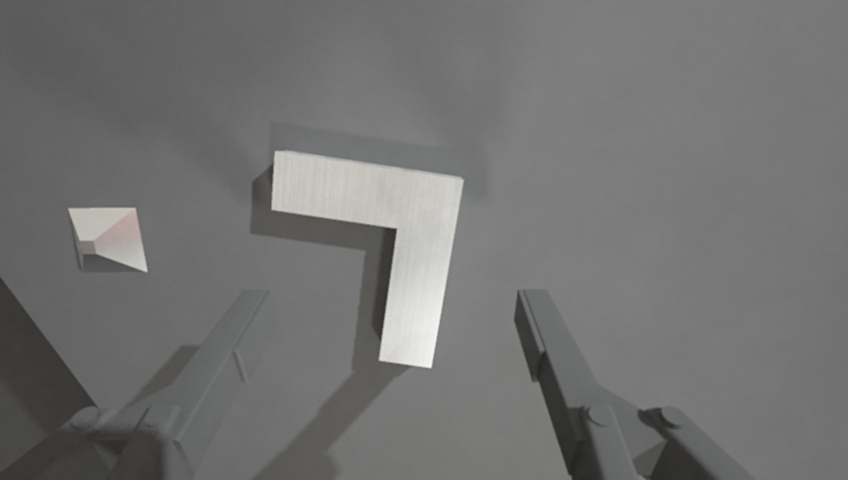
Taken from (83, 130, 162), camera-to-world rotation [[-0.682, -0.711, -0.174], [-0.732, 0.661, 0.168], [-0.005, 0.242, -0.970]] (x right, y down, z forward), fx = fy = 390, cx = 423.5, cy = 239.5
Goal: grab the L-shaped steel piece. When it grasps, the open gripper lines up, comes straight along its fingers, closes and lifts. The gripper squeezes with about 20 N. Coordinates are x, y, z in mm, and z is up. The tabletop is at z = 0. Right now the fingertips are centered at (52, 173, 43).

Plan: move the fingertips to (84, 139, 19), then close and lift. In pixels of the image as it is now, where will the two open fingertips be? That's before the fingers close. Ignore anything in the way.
(296, 158) and (513, 157)

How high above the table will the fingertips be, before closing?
19 mm

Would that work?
No

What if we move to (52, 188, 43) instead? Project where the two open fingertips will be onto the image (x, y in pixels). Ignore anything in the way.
(244, 335) and (478, 334)
